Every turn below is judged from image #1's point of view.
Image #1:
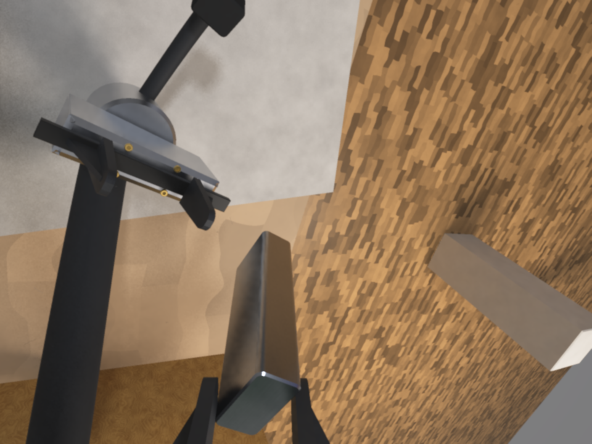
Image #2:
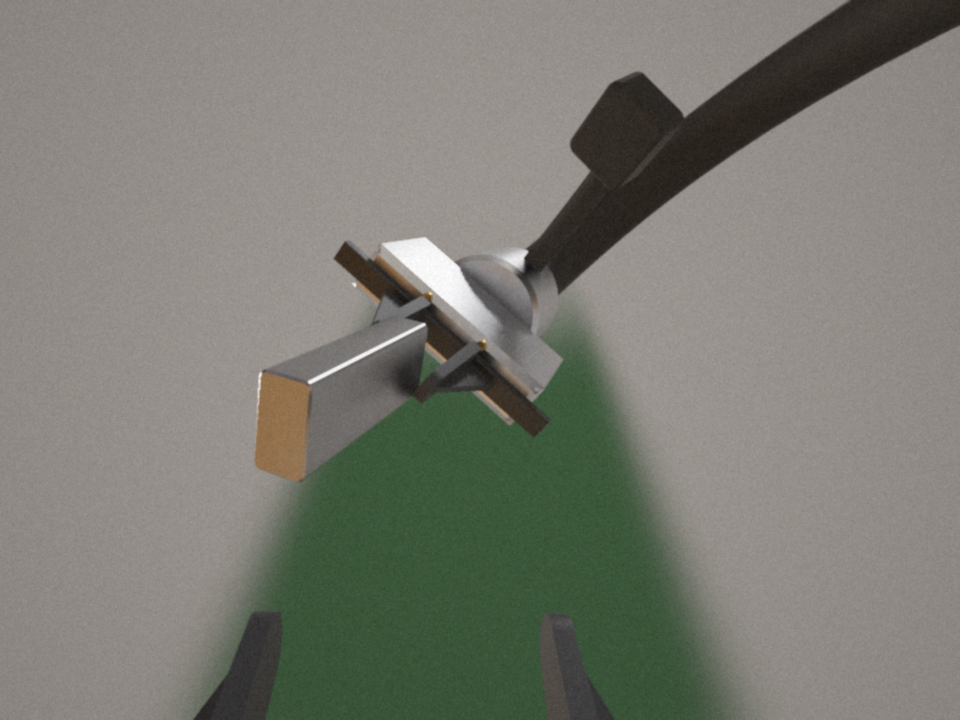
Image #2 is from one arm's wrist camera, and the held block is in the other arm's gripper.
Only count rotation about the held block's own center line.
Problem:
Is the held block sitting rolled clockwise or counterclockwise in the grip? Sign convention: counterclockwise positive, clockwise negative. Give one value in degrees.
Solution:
-28
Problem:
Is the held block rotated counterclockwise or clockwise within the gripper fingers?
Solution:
clockwise
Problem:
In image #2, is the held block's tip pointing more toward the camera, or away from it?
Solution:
toward
